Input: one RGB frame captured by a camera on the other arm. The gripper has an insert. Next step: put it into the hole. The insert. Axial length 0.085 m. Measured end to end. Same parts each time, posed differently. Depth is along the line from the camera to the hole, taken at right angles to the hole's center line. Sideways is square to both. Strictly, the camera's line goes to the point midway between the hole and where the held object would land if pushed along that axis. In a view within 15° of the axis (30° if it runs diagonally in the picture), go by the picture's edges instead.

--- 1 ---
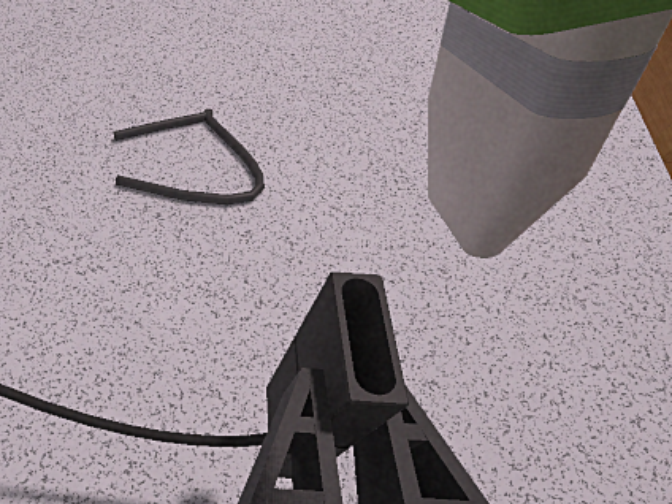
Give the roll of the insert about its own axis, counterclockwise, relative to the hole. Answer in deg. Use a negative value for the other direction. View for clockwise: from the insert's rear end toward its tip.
+1
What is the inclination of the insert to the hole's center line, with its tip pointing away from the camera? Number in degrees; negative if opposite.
-2
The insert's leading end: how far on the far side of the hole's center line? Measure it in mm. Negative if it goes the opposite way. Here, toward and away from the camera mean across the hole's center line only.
-8
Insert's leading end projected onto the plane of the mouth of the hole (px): (342, 363)

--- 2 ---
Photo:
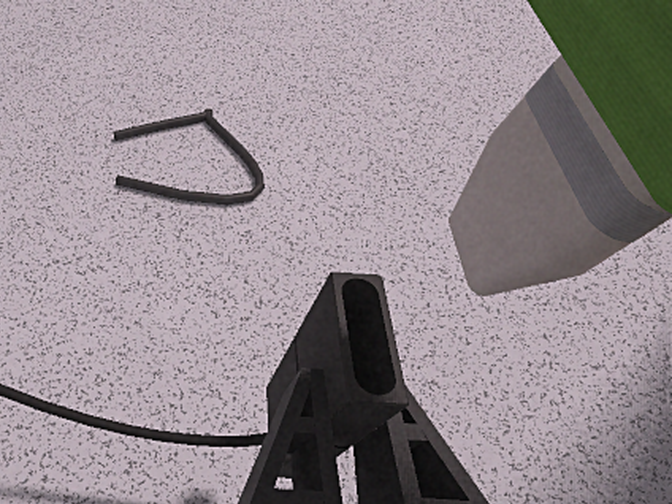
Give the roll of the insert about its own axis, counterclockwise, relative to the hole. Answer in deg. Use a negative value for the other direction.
-2
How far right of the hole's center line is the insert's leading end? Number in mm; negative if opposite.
+3
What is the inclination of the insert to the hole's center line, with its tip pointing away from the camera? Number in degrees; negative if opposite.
-6
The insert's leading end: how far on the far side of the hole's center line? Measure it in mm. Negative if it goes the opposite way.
0
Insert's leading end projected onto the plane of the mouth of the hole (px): (383, 344)

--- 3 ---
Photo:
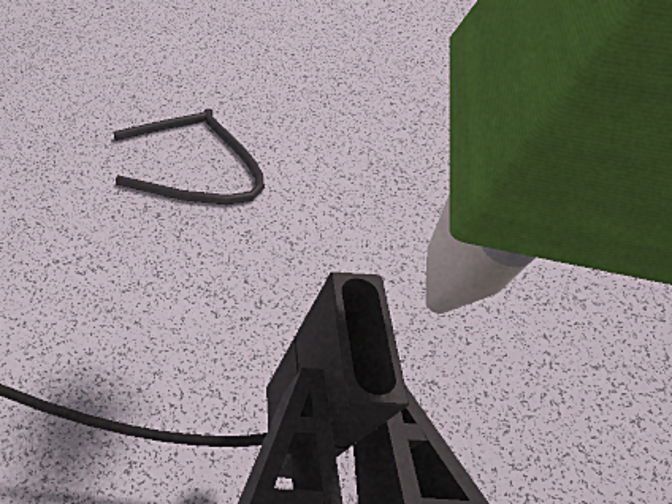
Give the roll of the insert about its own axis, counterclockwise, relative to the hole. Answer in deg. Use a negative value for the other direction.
-14
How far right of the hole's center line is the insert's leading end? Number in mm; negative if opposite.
+3
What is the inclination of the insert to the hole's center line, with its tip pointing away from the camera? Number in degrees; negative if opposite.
-1
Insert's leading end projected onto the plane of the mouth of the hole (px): (384, 335)

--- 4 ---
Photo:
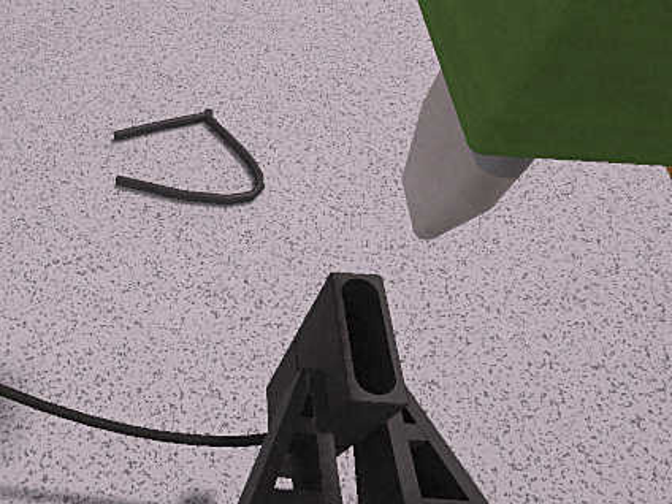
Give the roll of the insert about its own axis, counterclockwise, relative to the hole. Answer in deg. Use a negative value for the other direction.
-2
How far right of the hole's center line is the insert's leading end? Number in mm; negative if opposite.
-5
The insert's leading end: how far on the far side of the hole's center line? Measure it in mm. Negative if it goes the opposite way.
+8
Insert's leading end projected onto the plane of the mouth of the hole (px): (360, 289)

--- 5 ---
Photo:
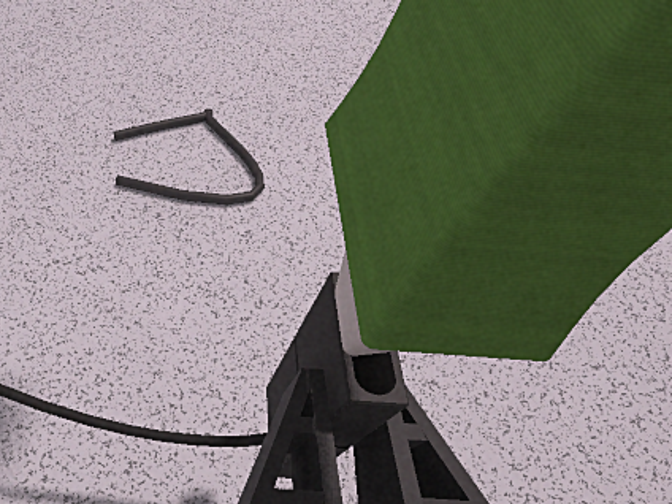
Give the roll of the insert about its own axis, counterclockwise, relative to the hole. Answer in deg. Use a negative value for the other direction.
0
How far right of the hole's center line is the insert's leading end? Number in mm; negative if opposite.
-4
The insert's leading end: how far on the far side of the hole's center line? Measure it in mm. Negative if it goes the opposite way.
-4
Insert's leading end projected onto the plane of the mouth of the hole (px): (336, 336)

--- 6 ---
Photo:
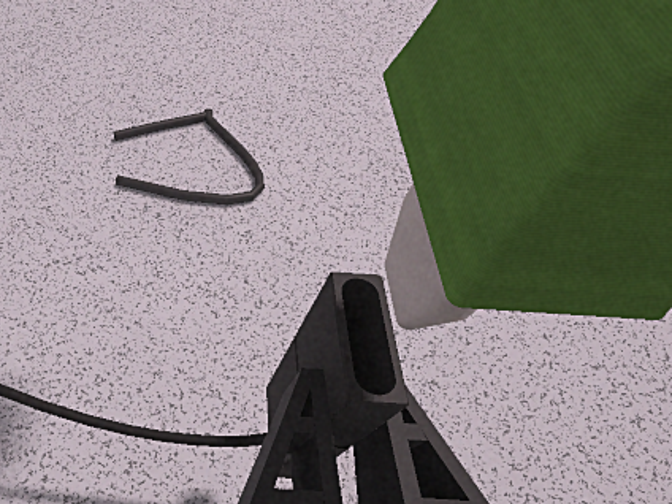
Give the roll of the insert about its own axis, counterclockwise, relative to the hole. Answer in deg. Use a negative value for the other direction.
0
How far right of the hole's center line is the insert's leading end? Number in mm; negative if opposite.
0
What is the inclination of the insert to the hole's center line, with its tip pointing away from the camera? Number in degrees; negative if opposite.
0
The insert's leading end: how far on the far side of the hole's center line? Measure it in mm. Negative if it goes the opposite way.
0
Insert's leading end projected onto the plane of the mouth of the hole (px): (367, 332)
